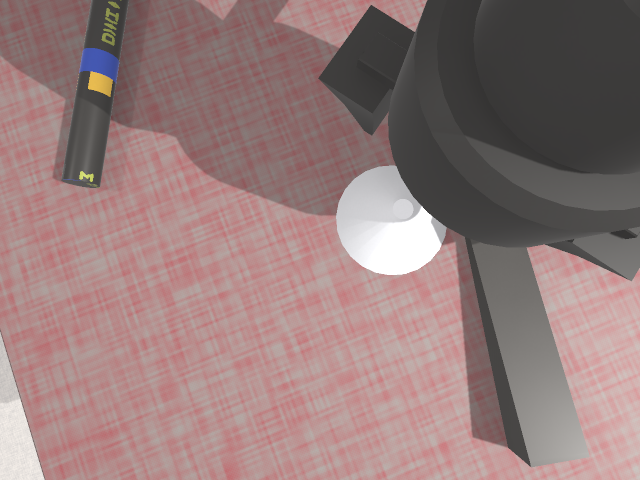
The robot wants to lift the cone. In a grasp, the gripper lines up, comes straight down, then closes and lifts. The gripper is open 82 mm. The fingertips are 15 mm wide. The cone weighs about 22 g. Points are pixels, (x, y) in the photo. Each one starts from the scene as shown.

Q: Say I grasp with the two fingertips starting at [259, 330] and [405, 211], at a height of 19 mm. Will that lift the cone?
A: No

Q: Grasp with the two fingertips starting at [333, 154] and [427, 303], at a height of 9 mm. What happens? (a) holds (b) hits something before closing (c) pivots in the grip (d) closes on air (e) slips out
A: e
